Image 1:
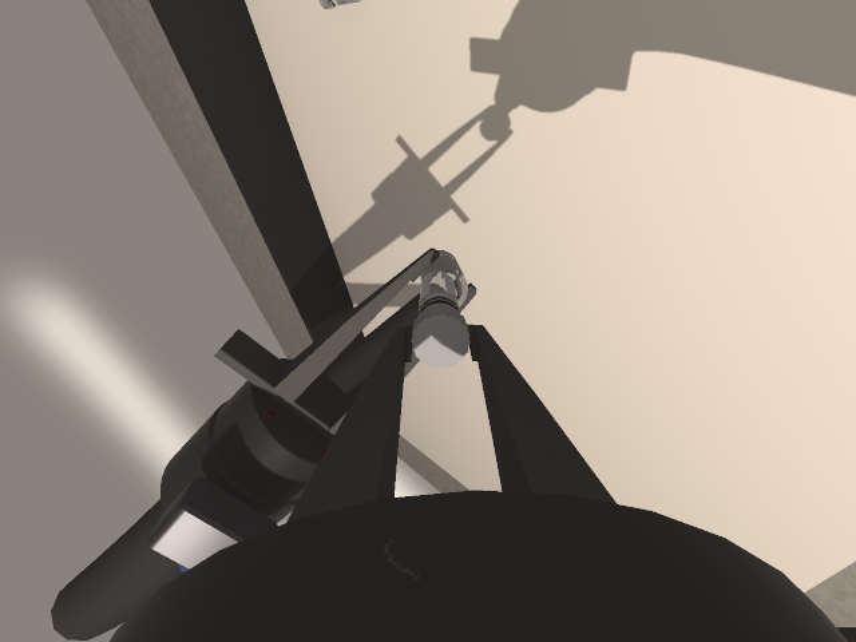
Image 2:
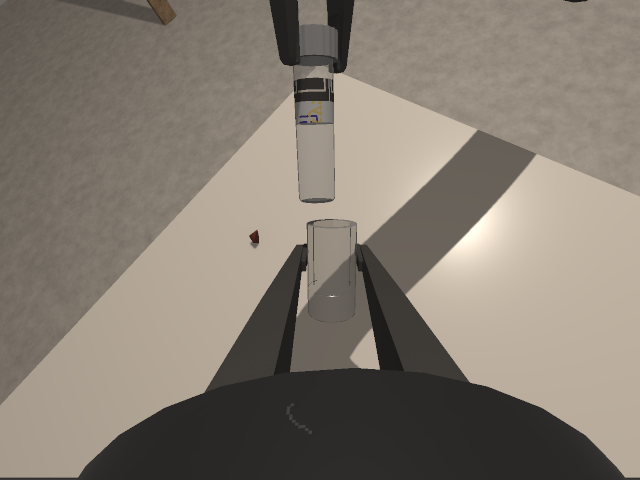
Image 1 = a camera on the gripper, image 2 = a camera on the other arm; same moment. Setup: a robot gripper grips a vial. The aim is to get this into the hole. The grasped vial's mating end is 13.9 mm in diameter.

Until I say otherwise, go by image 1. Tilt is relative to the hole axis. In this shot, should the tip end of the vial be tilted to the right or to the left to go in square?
It should be tilted to the left.
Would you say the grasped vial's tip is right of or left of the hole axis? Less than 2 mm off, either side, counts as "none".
Left
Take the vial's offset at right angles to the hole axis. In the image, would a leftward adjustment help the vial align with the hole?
No
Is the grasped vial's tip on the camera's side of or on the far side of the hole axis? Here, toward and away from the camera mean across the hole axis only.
Camera's side
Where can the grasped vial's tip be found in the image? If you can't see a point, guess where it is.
(437, 286)
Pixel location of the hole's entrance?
(445, 289)
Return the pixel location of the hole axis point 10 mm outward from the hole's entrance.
(447, 296)
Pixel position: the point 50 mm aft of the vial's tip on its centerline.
(440, 333)
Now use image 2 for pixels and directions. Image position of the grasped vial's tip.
(317, 200)
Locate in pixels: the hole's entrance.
(331, 223)
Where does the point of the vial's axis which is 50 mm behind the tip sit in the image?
(312, 55)
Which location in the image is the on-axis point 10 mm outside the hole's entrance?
(332, 197)
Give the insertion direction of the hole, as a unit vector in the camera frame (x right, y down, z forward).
[0.00, 0.97, 0.25]
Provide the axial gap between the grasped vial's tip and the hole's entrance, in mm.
8.9 mm
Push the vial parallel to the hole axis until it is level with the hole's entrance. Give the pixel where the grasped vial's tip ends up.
(317, 223)
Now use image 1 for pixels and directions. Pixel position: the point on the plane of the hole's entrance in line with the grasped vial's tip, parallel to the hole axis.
(436, 280)
